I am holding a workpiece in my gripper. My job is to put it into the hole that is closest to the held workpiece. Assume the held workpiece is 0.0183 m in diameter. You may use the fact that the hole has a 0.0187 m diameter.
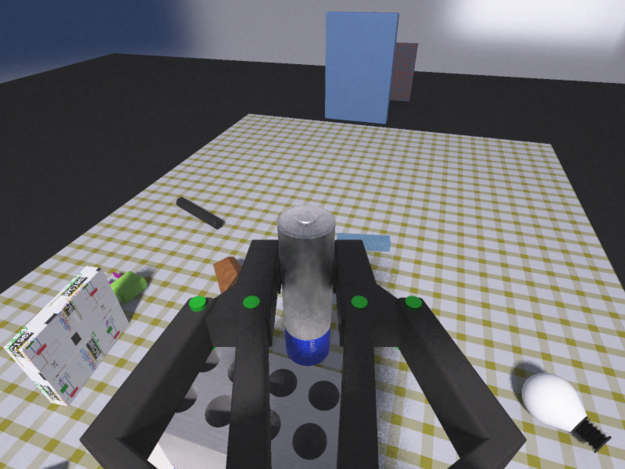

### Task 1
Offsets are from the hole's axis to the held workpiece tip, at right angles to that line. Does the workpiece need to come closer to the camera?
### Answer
Yes.
